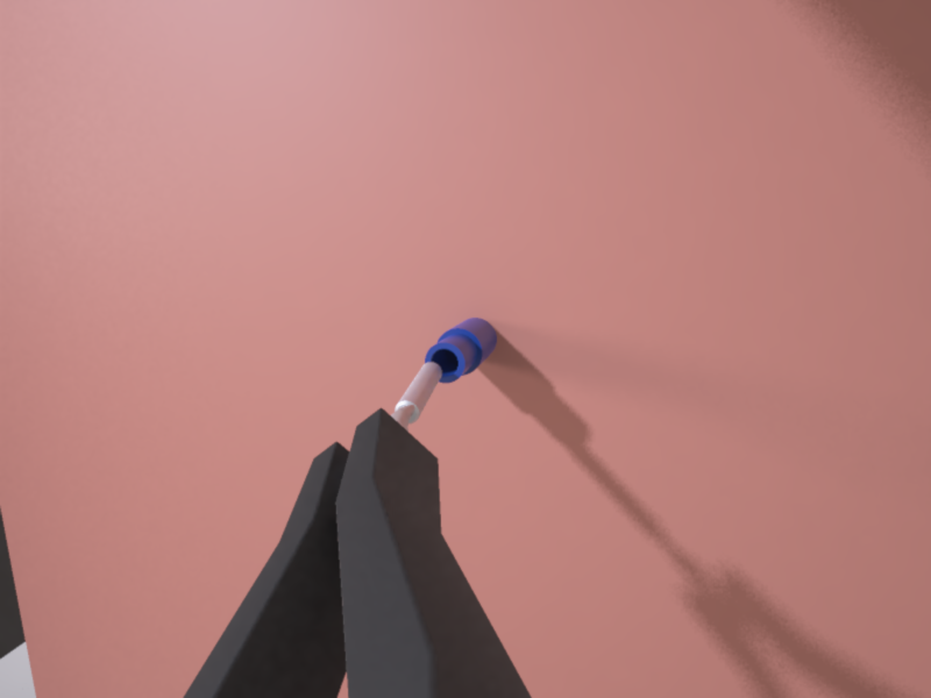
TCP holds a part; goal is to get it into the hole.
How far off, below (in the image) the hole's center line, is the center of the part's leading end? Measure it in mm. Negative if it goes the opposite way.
2.1
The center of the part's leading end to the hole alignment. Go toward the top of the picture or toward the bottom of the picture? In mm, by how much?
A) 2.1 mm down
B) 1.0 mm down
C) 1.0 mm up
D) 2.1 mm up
D
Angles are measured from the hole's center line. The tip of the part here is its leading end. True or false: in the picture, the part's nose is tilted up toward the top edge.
True
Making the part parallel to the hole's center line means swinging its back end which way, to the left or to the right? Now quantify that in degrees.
4° left
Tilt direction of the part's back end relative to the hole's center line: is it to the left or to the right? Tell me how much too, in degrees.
4° right
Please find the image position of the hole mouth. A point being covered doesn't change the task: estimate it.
(444, 363)
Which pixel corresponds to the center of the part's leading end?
(431, 371)
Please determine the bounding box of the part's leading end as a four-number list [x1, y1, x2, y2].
[423, 363, 440, 379]
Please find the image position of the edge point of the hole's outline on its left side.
(431, 362)
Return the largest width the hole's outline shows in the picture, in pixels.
28
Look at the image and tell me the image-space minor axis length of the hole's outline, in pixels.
26
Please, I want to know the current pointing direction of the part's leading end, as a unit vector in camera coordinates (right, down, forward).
[0.17, -0.30, 0.94]
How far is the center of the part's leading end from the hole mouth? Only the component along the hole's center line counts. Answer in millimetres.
4.9 mm
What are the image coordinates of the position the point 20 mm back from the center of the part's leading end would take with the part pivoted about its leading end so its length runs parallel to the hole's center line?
(413, 385)
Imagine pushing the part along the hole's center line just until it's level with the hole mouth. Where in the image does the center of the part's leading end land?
(435, 368)
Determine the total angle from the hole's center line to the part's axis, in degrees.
9
